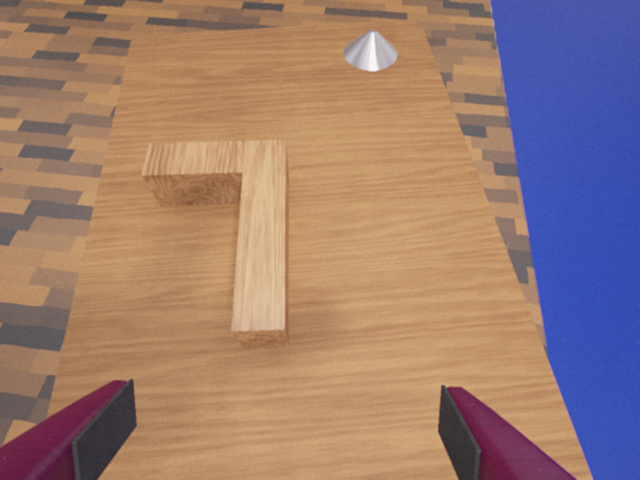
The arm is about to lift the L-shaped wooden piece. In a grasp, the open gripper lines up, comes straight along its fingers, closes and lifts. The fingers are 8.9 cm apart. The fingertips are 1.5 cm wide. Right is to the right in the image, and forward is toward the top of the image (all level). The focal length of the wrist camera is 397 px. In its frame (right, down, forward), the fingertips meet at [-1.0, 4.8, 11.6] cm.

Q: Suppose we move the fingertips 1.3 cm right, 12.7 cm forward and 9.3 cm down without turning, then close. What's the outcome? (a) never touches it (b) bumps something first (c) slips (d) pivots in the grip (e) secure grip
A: b

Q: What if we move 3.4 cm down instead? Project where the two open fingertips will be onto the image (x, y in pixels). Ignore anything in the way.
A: [173, 415] and [414, 420]
